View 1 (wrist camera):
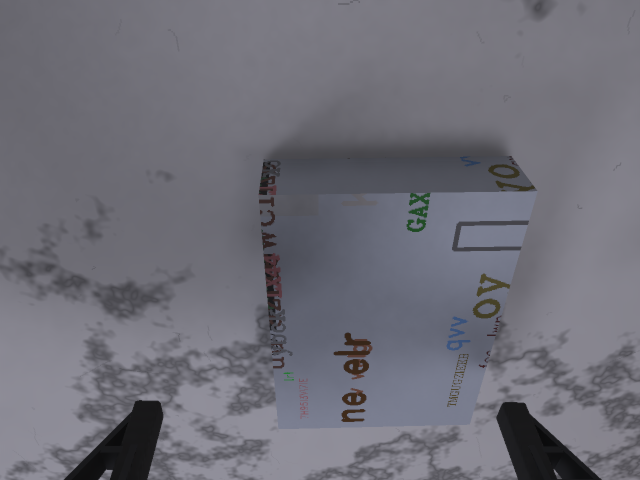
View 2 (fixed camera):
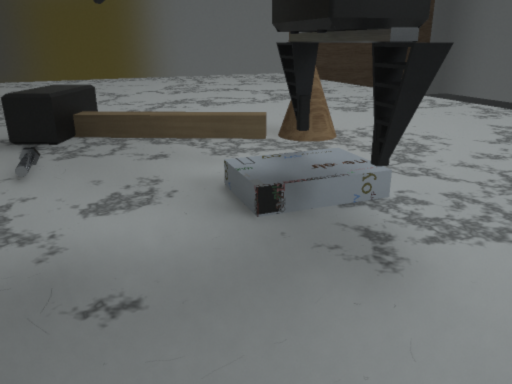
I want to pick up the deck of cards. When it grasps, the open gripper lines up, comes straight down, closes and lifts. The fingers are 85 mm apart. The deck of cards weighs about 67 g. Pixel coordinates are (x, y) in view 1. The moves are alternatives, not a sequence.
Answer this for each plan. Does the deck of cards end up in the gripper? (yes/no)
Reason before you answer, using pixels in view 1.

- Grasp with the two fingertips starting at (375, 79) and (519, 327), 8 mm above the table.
Way in: clear.
The fingers overlap it by 9 mm from their tips.
They meet a corner or a slope.
That's too steep for friction to hold.
Answer: no

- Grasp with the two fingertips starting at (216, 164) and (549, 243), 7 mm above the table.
Way in: clear.
The fingers overlap it by 10 mm from their tips.
Width at the pads: 62 mm
Once gripped, the pads press on it about 10° from head-on.
Weight: about 67 g
Center of mass: (380, 309), 34 mm horizontally from the middle of where it's gripped
The pads can hold that.
Answer: yes
